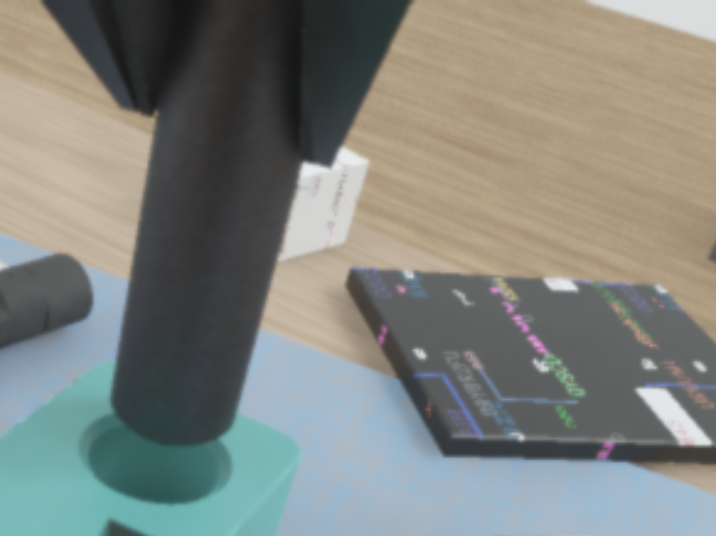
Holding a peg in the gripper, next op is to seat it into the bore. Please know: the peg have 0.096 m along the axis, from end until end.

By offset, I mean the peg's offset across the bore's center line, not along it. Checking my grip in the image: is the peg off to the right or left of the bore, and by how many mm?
Right, 1 mm
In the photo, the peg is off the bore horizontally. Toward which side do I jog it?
The left side
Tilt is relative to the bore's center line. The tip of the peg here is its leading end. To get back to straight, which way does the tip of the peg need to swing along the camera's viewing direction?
Toward the camera
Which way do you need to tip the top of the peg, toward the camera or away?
away
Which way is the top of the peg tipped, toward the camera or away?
toward
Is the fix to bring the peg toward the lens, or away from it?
Toward the lens, 6 mm.
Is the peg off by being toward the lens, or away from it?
Away from the lens, 6 mm.
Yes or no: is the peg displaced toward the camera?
No
